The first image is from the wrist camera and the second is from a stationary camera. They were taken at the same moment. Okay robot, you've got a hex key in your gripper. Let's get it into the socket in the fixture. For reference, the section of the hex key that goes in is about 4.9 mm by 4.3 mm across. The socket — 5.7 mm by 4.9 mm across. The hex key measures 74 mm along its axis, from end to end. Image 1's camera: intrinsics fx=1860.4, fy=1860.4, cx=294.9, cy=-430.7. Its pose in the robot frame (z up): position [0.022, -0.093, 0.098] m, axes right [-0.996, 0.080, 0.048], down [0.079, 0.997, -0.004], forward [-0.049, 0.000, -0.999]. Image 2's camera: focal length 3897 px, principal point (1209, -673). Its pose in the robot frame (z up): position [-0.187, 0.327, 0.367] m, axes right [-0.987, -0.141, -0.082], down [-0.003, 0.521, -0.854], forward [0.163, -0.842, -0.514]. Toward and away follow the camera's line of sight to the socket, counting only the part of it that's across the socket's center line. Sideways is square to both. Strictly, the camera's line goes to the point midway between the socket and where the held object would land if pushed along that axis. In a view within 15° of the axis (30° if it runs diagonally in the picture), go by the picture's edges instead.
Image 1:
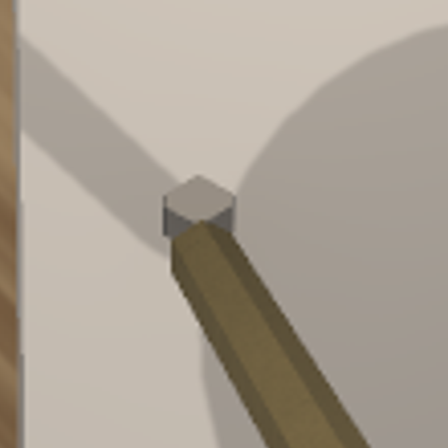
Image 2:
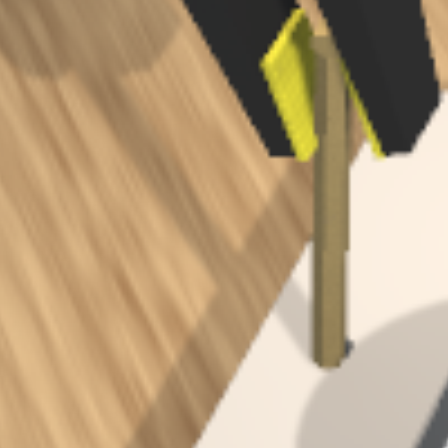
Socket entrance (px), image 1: (198, 214)
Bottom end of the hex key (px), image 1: (200, 251)
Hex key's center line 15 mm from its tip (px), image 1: (262, 354)
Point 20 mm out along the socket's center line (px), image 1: (197, 328)
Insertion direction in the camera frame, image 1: [-0.05, 0.00, 1.00]
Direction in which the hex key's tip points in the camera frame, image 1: [-0.31, -0.09, 0.95]
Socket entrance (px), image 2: (334, 349)
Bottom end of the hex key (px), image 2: (328, 357)
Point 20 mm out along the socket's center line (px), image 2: (306, 246)
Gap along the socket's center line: 1 mm
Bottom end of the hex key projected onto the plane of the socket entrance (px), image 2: (329, 361)
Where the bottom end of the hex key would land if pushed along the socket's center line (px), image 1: (200, 247)

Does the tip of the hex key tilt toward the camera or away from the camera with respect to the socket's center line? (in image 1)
Toward

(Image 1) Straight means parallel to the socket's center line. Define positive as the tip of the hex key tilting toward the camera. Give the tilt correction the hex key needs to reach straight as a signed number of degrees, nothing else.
-5

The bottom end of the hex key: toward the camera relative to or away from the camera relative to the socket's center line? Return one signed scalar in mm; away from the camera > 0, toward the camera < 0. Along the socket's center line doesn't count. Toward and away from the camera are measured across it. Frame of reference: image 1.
2

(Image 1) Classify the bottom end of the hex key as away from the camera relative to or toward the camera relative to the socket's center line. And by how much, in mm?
2 mm away

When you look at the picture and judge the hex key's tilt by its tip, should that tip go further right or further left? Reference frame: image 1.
The tip should go further right.

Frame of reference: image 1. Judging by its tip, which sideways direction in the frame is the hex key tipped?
Left
